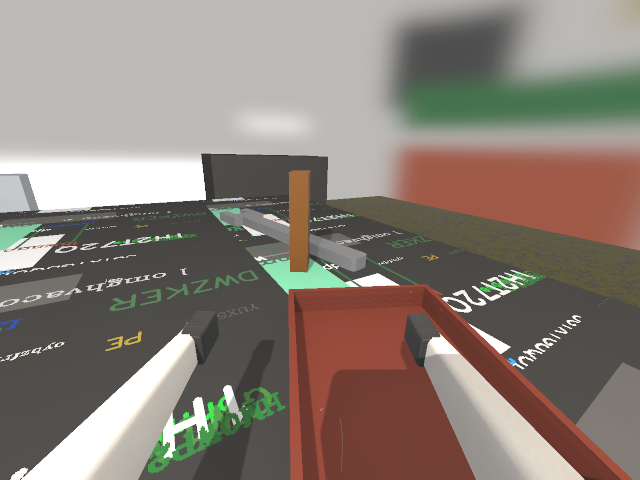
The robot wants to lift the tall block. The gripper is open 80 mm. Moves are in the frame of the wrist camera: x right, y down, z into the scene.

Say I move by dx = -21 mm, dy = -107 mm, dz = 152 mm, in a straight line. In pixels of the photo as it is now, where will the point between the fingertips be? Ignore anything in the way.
(296, 170)

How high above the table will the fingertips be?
104 mm

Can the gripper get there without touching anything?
Yes
